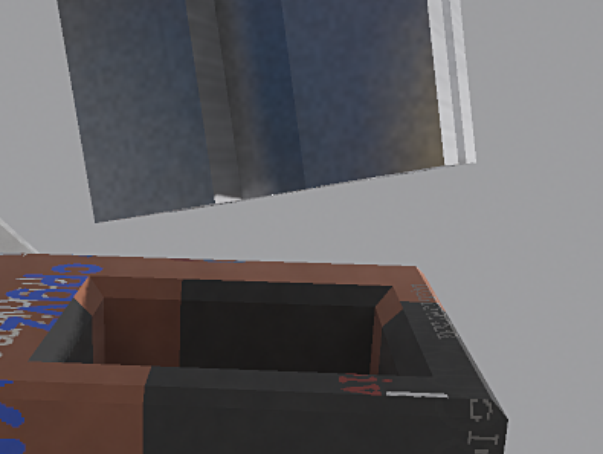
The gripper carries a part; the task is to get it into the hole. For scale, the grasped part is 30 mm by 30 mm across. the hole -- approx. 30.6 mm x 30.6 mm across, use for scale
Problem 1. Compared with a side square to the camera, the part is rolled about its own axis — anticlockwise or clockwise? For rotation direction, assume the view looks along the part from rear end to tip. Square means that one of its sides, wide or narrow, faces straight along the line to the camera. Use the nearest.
clockwise
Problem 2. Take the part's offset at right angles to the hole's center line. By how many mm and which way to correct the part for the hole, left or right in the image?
6 mm left
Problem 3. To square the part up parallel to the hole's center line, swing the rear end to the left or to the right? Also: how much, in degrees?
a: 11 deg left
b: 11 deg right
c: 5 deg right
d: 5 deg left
b
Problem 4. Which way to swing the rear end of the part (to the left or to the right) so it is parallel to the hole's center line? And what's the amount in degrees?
right, 11 deg
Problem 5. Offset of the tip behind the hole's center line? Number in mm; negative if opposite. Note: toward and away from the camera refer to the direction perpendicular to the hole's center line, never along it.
0
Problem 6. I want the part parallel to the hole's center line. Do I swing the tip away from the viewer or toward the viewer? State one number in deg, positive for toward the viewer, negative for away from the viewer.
-9
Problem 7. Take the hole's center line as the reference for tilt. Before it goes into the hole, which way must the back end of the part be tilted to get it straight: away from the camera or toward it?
The back end must be tilted 9° toward the camera.
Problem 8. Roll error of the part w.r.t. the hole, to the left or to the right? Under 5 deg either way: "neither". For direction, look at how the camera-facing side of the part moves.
left
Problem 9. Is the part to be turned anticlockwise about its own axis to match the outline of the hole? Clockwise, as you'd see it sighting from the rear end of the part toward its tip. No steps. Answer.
yes
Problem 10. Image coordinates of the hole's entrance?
(234, 318)
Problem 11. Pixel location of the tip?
(300, 190)
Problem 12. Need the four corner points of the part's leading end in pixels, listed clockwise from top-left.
(95, 223), (444, 165), (476, 162), (200, 208)
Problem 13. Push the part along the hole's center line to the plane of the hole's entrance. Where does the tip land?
(293, 321)
